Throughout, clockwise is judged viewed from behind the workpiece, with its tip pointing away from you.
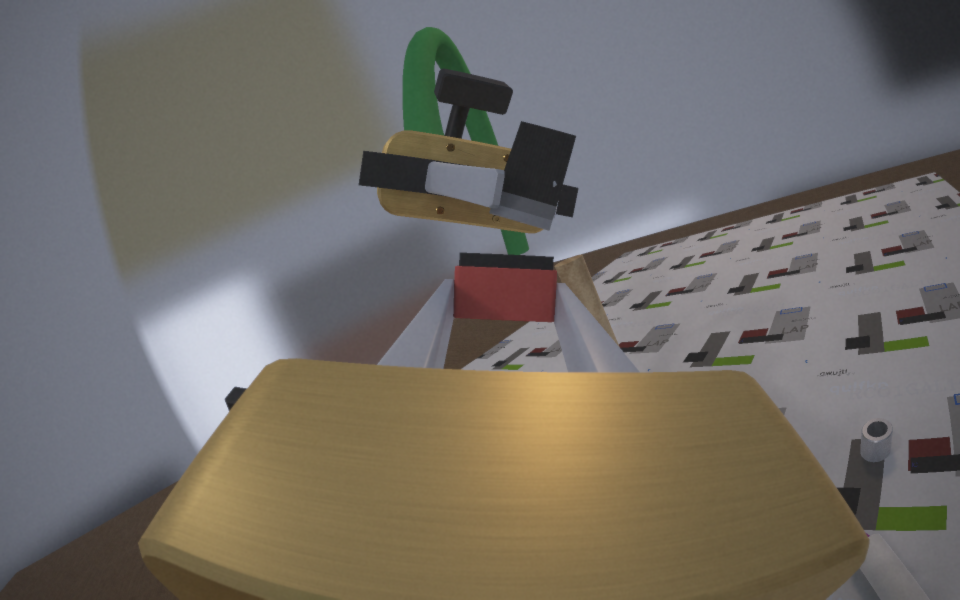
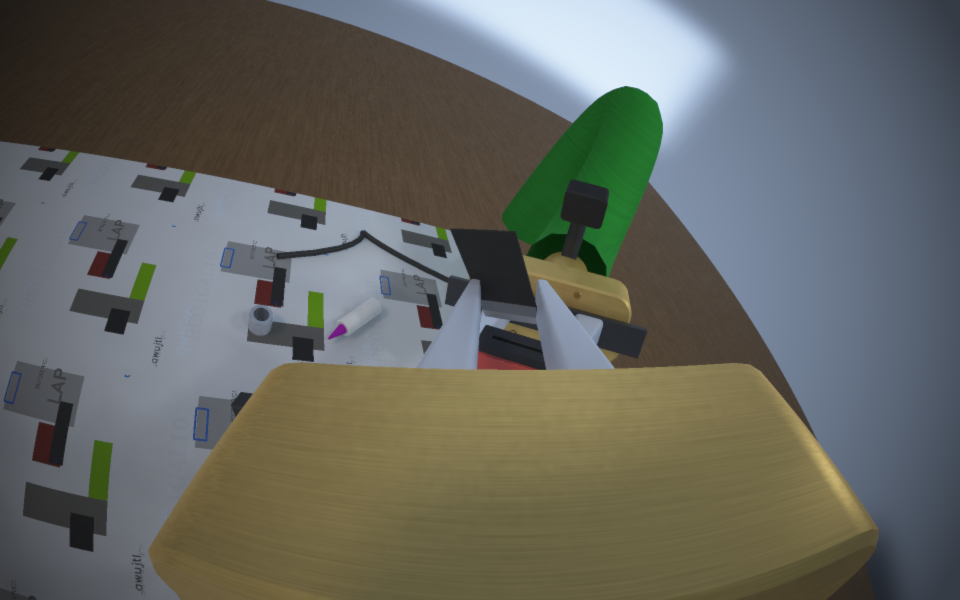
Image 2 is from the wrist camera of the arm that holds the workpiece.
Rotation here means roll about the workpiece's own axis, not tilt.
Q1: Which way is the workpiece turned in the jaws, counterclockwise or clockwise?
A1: clockwise
